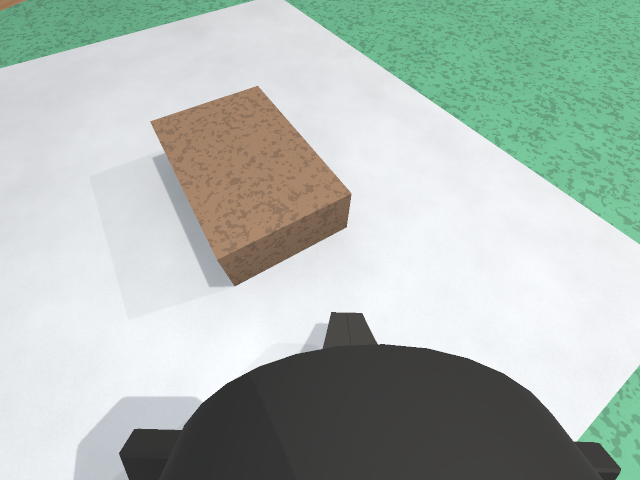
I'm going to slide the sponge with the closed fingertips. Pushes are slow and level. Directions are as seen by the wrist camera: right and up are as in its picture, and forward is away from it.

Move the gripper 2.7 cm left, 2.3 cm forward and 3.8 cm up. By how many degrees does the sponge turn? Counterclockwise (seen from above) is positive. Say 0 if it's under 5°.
0
